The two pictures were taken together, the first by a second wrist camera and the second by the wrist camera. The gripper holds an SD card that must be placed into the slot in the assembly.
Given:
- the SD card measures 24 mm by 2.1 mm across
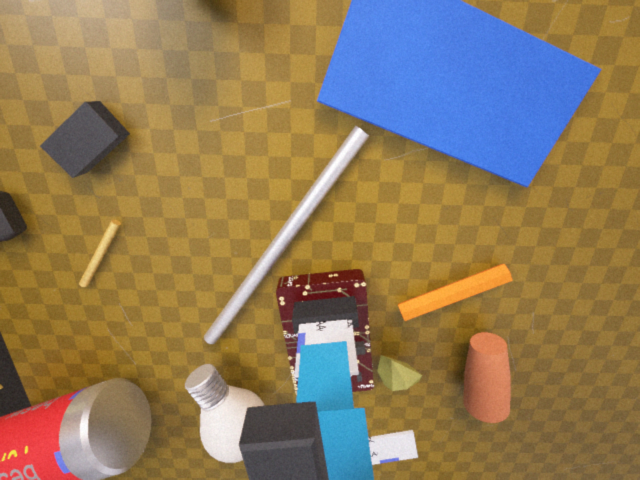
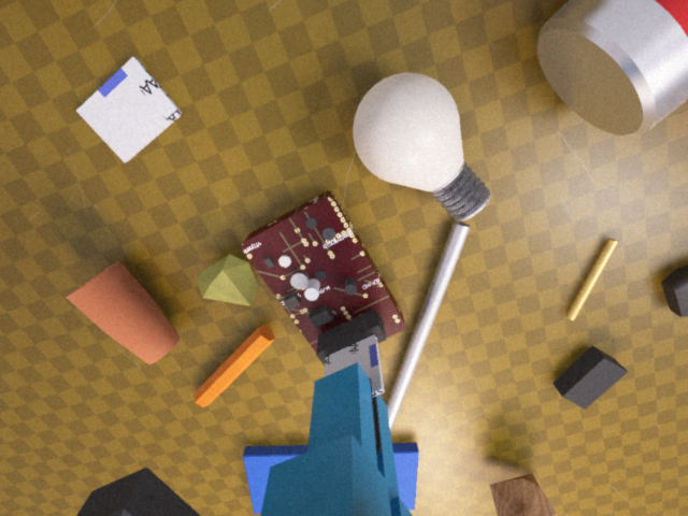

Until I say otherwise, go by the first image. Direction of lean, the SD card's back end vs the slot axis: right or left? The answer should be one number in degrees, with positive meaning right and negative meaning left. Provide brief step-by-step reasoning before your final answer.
Leading end at [325, 323]
10 mm back along its center line: [325, 337]
If it were straight, that would be at [325, 337]
The difference has a component of 0.0 px left
At about 2.31 px/mm, that's 0.0 / 2.31 = 0.0 mm
Its back end leans asin(0.0 / 10) = 0° that way
=> 0
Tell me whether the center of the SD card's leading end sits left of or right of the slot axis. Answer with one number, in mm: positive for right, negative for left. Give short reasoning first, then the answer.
Leading end at [325, 323], slot at [325, 323]
Gap along the axis ≈ 0.2 mm
Pushed straight in, it lands at [325, 323]
Its miss has a component of 0.0 px left
Scale that way ≈ 2.17 px/mm
Offset = 0.0 / 2.17 = 0.0 mm
=> 0.0
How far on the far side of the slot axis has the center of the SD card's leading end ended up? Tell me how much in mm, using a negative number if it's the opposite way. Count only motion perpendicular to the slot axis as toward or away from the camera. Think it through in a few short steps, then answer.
The first image: leading end at [325, 323], slot at [325, 323]
The second image: leading end at [350, 347], slot at [350, 347]
Let g be the gap along the axis, d the offset away from the first image's camera, and s the offset to the right in the first image
s ≈ 0.0 mm
In the first image it looks 0.1 mm out along the axis: 0.6 g + 0.8 d = 0.1
In the second image it looks 0.1 mm out along the axis: 0.6 g - 0.74 d + 0.3 s = 0.1
Solving: g = 0.2 mm, d = 0.0 mm
=> 0.0
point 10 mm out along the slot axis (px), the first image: [325, 337]
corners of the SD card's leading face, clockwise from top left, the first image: [299, 324], [351, 319], [351, 322], [300, 327]
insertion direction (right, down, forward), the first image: [-0.01, -0.40, 0.92]
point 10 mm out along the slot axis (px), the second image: [351, 362]
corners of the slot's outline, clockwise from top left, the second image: [324, 356], [374, 333], [377, 337], [327, 360]
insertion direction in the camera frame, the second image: [-0.01, -0.40, 0.92]
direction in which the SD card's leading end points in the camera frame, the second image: [-0.01, -0.40, 0.92]
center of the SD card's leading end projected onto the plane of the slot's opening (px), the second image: [350, 346]
